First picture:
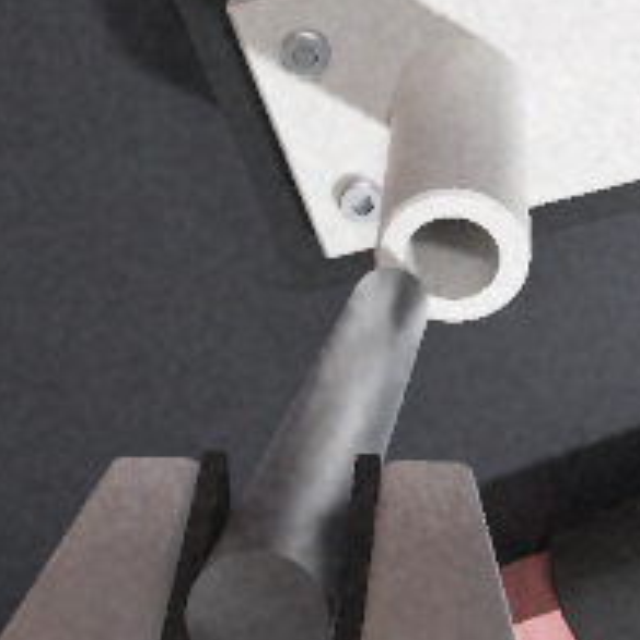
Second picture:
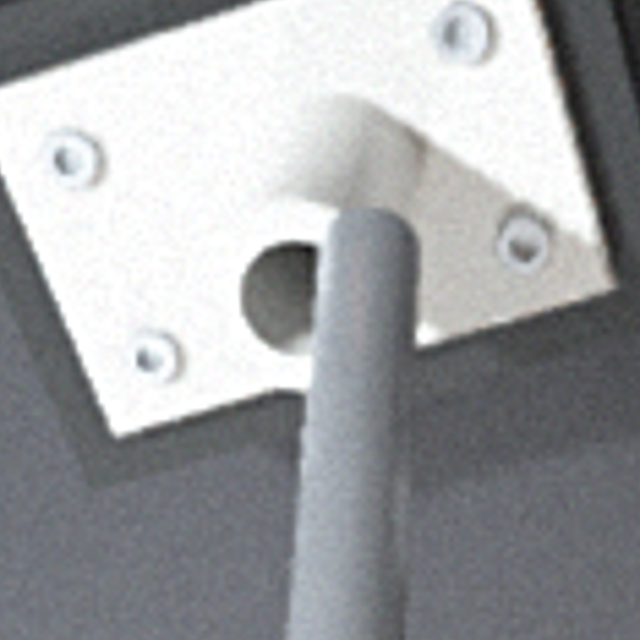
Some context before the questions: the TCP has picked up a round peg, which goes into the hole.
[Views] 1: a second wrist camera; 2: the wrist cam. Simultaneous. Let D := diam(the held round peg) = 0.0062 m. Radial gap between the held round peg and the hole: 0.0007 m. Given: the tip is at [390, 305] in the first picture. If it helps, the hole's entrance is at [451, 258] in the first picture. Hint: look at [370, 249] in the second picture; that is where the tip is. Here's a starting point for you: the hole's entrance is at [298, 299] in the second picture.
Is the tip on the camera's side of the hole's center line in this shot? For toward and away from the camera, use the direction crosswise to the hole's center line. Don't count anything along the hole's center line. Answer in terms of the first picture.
no

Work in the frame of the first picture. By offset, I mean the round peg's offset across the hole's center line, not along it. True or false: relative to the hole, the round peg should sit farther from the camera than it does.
False

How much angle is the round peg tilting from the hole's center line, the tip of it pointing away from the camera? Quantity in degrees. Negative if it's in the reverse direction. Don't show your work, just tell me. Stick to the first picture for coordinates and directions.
21

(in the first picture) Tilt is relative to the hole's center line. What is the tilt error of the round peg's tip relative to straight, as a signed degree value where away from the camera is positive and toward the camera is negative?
+21°

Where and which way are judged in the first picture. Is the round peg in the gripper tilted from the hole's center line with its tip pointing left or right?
right

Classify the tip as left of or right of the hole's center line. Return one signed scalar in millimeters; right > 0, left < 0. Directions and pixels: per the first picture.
-4.4

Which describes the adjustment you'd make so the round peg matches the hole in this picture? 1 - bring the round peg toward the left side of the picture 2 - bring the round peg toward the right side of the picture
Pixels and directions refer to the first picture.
2
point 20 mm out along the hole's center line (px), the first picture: [442, 407]
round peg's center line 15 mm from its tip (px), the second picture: [360, 419]
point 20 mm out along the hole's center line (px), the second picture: [259, 418]
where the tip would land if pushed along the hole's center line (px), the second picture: [372, 242]
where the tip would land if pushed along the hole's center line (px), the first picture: [391, 297]

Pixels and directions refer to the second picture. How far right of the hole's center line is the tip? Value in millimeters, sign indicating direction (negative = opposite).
3.4

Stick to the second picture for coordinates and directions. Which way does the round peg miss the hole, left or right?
right

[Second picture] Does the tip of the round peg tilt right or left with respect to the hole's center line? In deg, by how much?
8° left
